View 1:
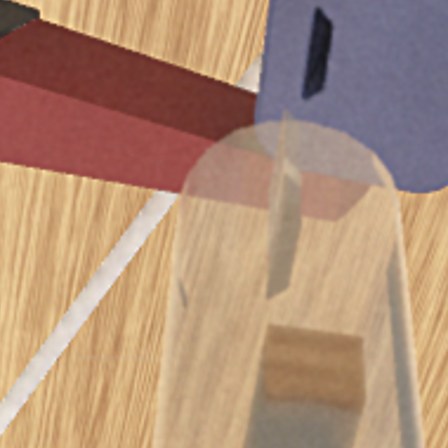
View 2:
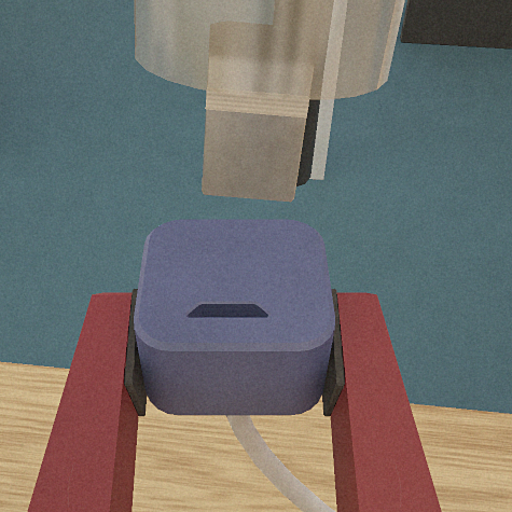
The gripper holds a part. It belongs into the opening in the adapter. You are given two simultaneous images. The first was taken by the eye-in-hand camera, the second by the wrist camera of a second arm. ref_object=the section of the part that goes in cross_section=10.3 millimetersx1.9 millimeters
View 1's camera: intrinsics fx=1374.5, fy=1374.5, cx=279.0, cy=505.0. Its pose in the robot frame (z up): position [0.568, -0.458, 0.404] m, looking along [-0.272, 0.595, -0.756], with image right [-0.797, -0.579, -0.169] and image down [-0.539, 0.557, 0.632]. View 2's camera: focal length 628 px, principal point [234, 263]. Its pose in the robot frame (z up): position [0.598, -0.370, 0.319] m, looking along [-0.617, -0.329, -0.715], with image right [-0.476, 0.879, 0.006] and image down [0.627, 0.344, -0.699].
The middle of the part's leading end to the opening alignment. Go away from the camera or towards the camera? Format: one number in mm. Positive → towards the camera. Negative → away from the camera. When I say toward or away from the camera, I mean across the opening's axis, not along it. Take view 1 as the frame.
2
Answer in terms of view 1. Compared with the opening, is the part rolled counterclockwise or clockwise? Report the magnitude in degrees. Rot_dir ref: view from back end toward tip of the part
Clockwise, 2°
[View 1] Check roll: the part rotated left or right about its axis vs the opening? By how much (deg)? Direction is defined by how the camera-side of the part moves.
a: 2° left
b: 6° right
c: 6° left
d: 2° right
d
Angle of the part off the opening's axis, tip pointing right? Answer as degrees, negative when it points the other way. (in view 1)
-11
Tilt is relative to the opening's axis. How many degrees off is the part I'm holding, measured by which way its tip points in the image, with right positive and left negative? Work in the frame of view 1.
-11°
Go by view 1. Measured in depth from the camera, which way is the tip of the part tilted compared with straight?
Toward the camera
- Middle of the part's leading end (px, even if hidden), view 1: [285, 152]
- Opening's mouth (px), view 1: [317, 57]
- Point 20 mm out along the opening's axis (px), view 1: [288, 131]
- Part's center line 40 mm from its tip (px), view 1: [284, 410]
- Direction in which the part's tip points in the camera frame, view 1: [0.00, -0.71, 0.70]
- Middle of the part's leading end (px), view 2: [247, 194]
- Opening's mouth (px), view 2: [228, 309]
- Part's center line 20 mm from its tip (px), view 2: [266, 7]
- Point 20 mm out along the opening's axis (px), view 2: [226, 194]
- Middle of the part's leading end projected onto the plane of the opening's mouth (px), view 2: [245, 309]
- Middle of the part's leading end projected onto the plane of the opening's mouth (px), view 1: [314, 76]
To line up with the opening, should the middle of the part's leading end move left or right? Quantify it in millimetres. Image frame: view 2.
Left, 2 mm
